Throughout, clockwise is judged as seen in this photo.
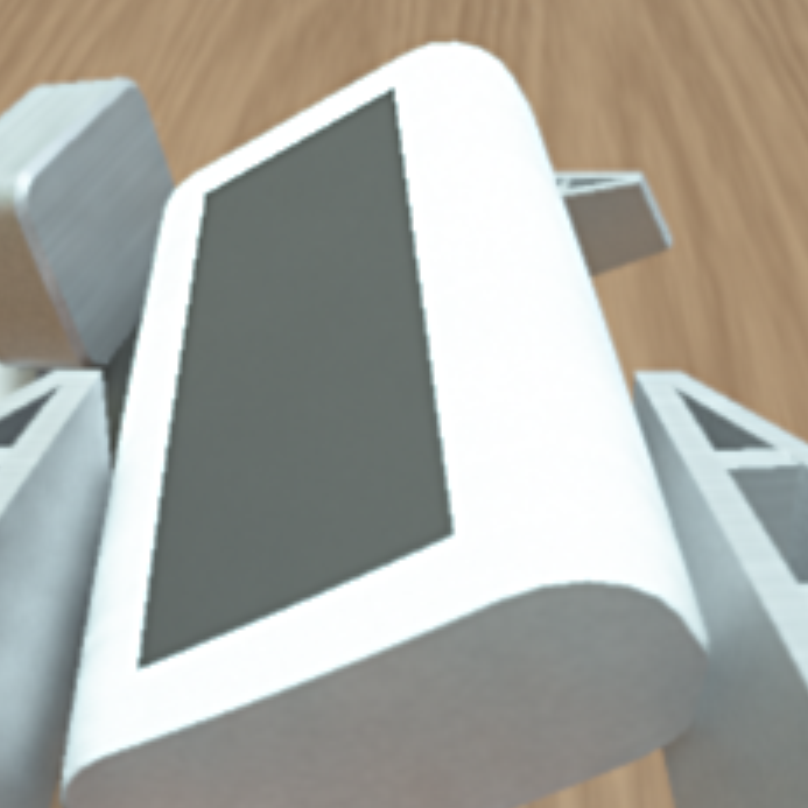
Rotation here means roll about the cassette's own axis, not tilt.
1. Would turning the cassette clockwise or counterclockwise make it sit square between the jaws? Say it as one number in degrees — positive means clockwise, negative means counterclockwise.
30
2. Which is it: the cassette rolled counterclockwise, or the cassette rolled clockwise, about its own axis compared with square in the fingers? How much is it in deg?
Counterclockwise, 30°
